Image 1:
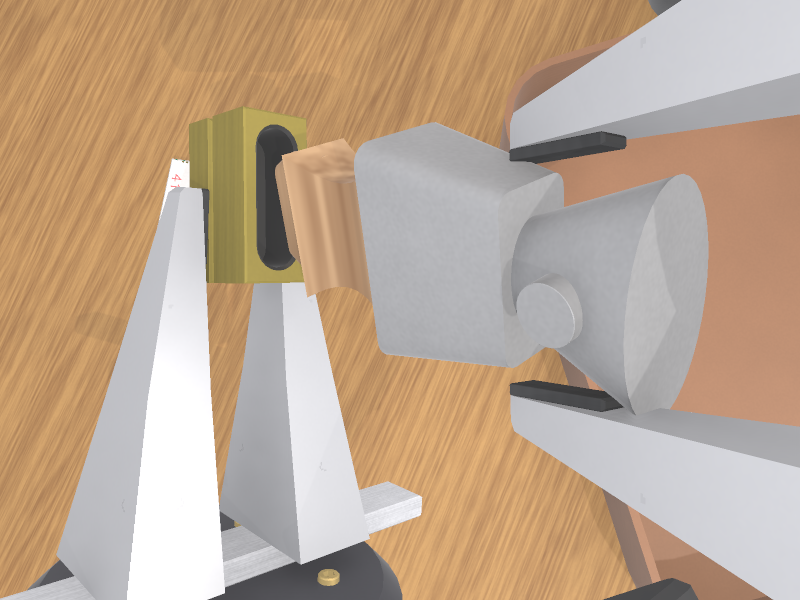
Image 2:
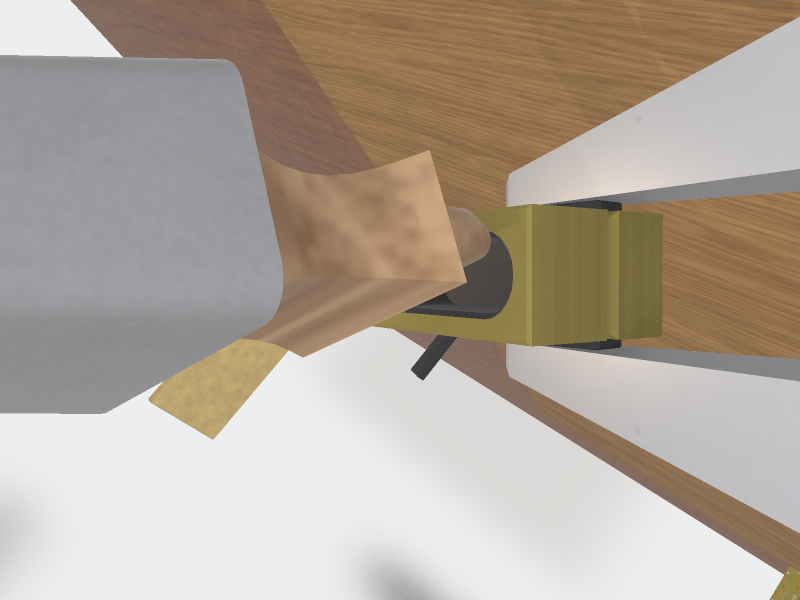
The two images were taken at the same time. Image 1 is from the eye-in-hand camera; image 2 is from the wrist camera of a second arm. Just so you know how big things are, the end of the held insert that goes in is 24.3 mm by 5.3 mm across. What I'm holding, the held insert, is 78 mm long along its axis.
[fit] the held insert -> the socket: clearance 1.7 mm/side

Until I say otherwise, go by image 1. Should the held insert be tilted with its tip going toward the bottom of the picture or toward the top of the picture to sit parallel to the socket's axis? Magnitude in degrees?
Down, 12°
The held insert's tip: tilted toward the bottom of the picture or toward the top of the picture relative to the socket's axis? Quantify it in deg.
Up, 12°
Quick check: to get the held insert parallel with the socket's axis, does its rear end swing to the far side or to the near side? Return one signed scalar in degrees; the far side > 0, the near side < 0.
2
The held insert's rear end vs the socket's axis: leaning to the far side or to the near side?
Near side
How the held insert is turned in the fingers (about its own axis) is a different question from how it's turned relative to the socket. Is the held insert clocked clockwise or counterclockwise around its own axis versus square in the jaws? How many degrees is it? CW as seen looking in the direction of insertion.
Counterclockwise, 20°
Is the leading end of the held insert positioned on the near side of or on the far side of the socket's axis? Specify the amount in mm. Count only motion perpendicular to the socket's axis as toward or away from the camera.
Far side, 0.8 mm
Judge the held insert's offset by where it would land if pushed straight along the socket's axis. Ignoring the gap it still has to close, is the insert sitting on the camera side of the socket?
No
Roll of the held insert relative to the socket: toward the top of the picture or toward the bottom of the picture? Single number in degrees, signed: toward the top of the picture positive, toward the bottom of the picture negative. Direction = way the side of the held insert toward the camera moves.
-20
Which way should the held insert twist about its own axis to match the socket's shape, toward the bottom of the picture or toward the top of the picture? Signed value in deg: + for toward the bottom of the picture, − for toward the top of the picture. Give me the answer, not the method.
-20
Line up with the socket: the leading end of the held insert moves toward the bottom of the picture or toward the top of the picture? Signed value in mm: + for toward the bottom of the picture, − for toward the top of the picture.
-2.7
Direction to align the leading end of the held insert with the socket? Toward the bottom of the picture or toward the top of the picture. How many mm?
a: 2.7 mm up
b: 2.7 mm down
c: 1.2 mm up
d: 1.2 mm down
a
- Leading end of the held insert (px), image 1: [291, 209]
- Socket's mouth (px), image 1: [277, 197]
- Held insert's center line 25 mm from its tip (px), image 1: [373, 231]
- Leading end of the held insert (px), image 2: [429, 265]
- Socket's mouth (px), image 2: [435, 275]
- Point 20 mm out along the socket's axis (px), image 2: [287, 275]
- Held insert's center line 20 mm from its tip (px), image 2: [293, 263]
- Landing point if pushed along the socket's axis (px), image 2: [447, 265]
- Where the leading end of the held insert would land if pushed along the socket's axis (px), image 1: [283, 210]
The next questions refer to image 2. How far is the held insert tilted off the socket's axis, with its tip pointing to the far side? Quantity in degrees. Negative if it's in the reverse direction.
12
